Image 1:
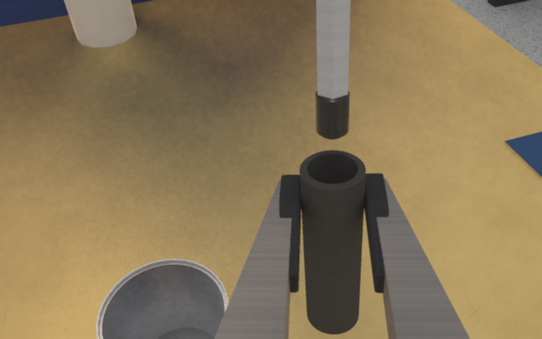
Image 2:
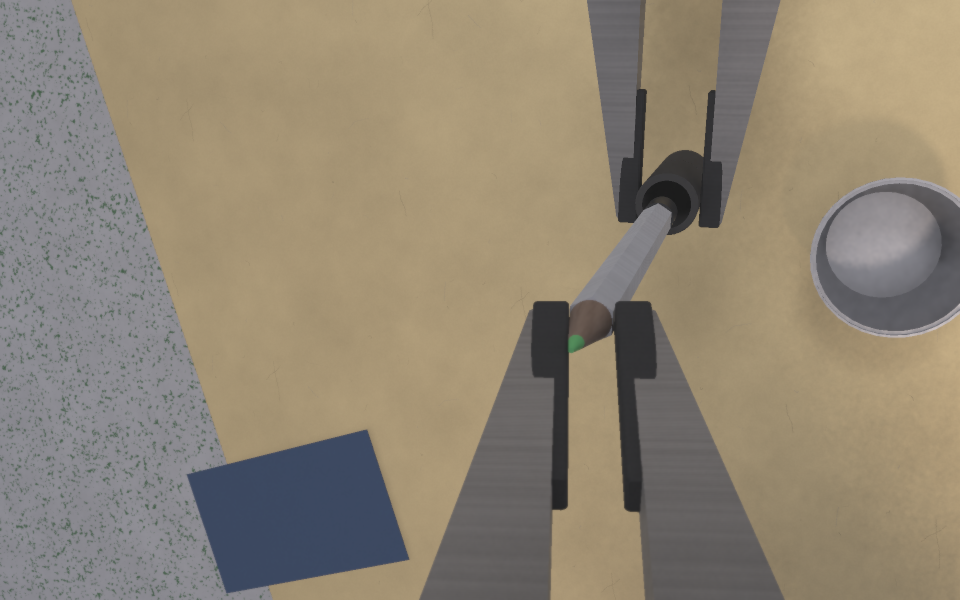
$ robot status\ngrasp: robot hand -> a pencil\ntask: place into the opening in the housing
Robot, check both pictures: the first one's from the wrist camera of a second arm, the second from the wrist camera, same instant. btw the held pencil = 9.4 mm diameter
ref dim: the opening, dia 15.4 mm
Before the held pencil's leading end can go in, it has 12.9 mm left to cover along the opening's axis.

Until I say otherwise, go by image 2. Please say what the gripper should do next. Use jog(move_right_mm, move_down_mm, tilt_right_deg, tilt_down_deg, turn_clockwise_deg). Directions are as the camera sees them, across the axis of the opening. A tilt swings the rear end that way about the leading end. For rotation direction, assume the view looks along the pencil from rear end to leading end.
jog(0.0, 0.1, 0, 0, 0)
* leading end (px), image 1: (332, 132)
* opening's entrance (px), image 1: (332, 168)
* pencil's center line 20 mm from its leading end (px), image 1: (332, 68)
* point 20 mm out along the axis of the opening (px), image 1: (332, 110)
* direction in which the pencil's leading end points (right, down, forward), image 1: [0.07, 0.80, 0.59]
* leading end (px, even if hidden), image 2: (662, 211)
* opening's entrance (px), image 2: (666, 204)
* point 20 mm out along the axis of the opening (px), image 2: (659, 215)
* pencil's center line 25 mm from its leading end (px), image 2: (652, 226)
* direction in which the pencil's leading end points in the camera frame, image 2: [0.30, -0.27, 0.92]
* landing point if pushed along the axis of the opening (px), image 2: (666, 204)
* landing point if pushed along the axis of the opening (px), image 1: (332, 168)
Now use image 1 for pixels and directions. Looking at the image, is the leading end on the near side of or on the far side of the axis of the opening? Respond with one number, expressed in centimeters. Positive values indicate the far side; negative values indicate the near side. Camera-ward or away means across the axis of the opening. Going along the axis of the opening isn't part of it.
0.0
